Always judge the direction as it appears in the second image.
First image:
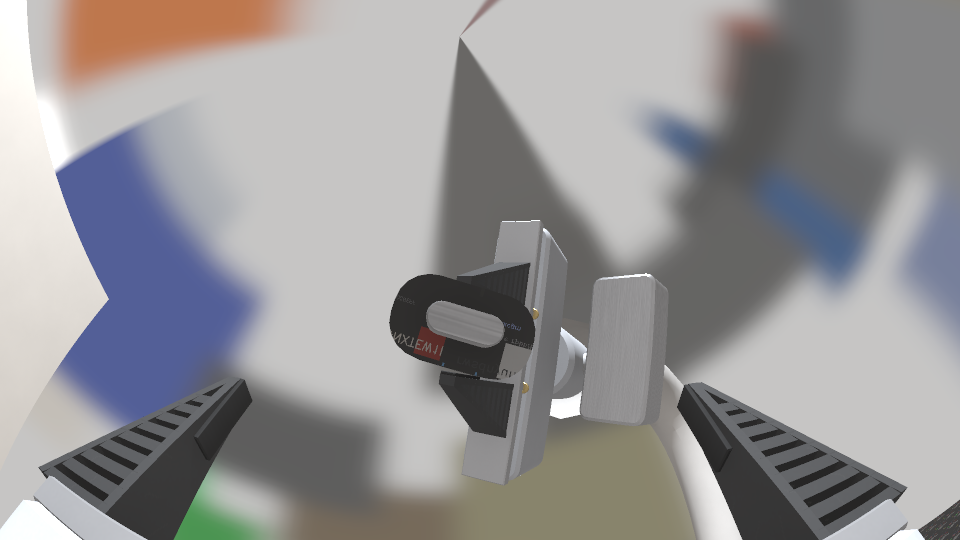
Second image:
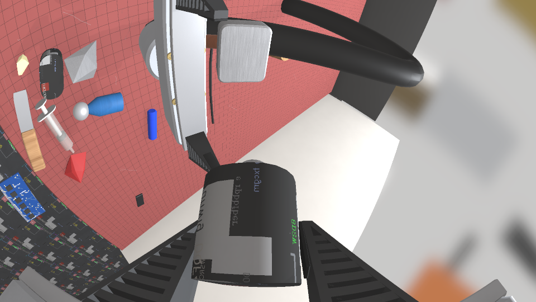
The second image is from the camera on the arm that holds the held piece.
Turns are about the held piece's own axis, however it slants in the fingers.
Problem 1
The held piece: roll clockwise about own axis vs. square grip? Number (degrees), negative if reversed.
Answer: -7

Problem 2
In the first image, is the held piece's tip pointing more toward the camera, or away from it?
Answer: toward
